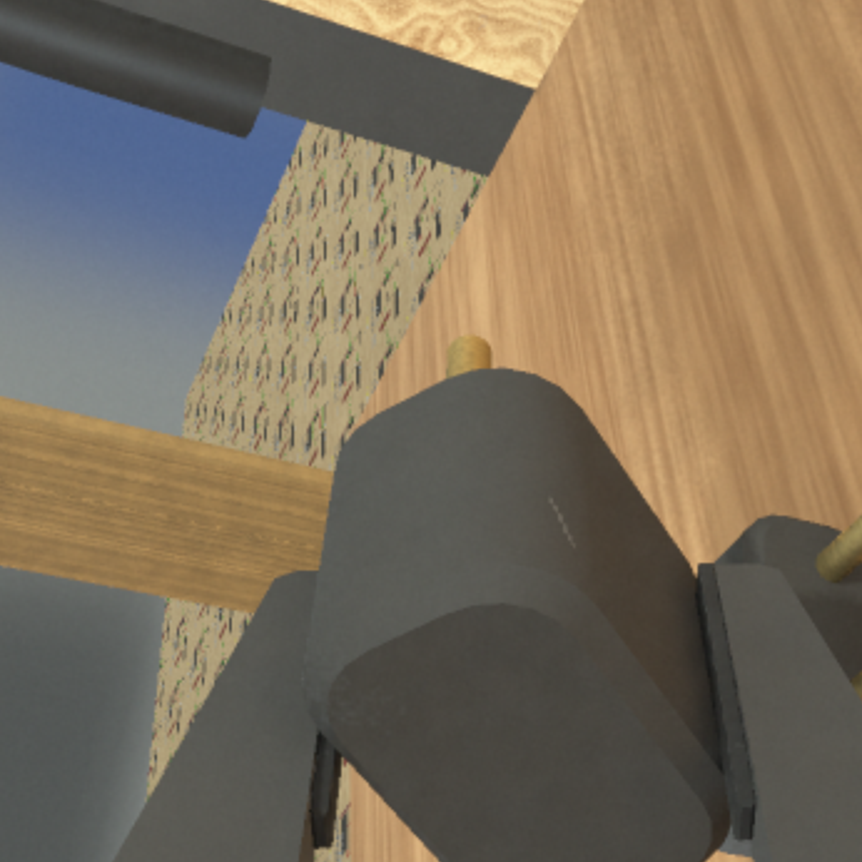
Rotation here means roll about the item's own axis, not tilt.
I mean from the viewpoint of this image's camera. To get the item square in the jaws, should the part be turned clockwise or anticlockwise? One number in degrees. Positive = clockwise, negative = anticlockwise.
30

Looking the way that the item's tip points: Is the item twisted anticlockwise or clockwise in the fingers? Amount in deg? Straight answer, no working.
anticlockwise, 30 deg
